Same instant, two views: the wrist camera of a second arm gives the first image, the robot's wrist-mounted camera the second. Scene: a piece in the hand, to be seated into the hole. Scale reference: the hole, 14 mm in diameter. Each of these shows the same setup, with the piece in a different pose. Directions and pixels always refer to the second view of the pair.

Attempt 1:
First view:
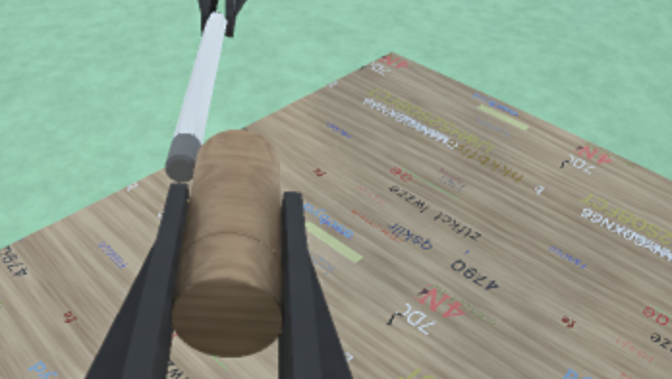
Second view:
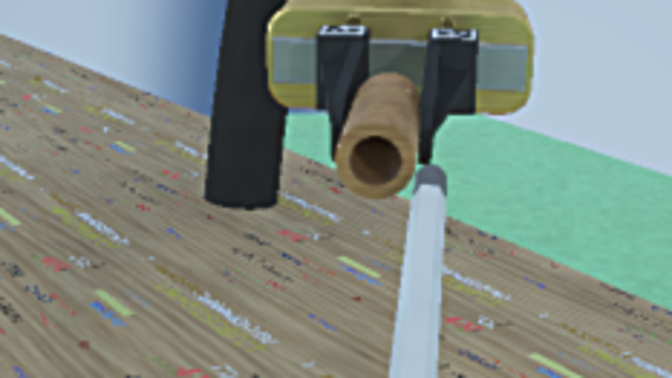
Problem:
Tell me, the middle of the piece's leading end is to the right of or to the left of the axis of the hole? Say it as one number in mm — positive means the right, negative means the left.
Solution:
15.1

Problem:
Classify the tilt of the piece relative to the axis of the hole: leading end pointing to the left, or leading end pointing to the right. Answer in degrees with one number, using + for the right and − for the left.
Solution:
0
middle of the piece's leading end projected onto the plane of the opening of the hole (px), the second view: (431, 176)

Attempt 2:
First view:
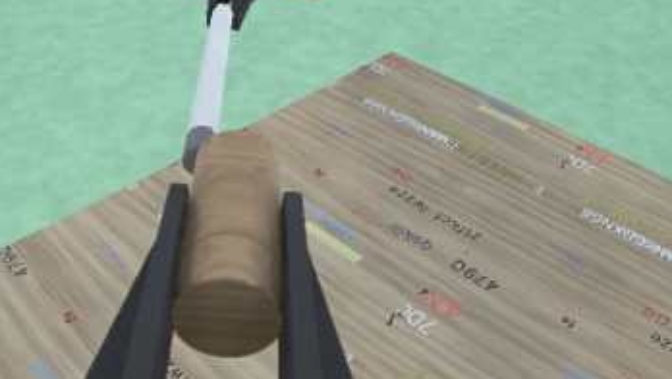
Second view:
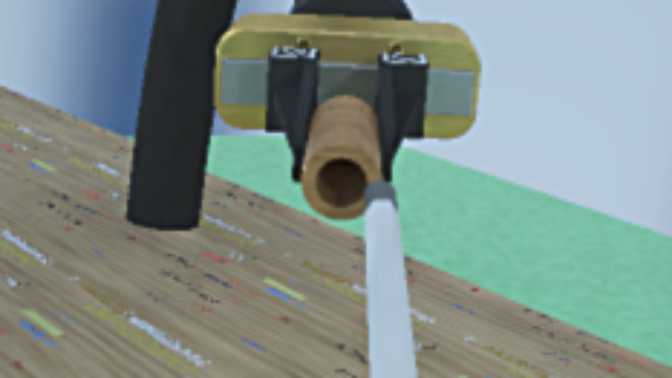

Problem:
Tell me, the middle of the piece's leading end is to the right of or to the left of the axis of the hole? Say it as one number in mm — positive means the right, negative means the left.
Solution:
10.3

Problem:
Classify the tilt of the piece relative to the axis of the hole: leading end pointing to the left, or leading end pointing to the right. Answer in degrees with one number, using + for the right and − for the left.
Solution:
0
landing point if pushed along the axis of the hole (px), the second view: (380, 191)
